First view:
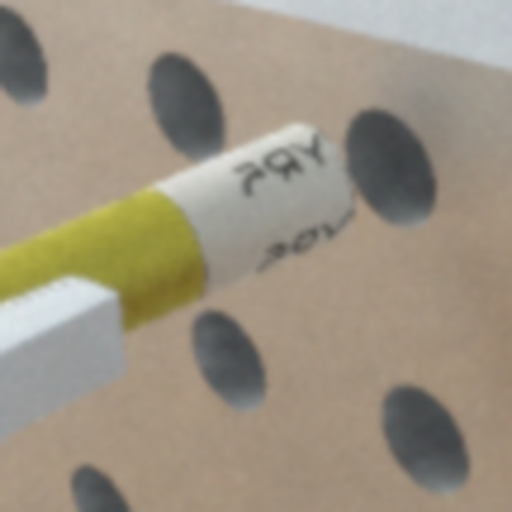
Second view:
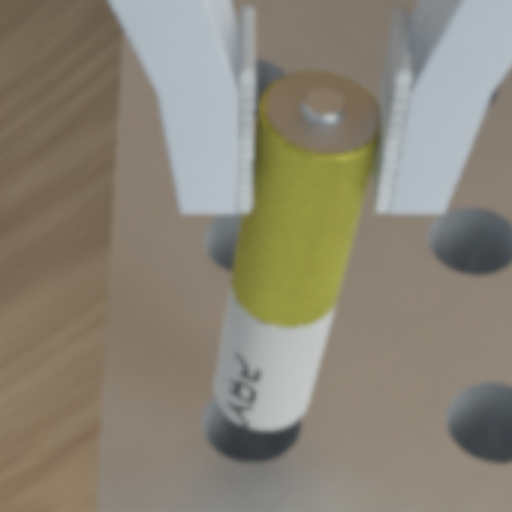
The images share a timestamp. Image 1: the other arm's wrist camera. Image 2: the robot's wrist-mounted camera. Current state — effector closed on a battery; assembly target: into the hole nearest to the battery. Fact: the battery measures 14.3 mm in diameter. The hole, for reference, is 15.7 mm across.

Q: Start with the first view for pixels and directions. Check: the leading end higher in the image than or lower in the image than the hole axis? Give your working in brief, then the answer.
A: Leading end at (320, 178), hole at (389, 169)
Gap along the axis ≈ 10.3 mm
Pushed straight in, it lands at (380, 147)
Its miss has a component of 23.5 px up in the image
Scale that way ≈ 8.19 px/mm
Offset = 23.5 / 8.19 = 2.9 mm
So: Higher

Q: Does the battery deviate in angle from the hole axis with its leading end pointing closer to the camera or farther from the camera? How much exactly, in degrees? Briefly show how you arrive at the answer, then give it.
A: Leading end at (320, 178)
30 mm back along its center line: (115, 270)
If it were straight, that would be at (132, 277)
The difference has a component of 12.8 px farther from the camera
At about 4.56 px/mm, that's 12.8 / 4.56 = 2.8 mm
Its tail end leans asin(2.8 / 30) = 5° that way, so its leading end points closer to the camera
So: Closer, 5°
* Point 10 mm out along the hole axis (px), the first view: (331, 199)
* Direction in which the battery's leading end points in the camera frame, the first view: [0.81, -0.37, 0.46]
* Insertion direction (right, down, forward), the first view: [0.74, -0.40, 0.54]
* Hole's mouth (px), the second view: (251, 421)
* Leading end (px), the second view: (261, 393)
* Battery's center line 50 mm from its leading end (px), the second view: (322, 111)
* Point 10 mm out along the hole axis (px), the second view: (253, 380)
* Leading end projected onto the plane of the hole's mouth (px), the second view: (259, 435)
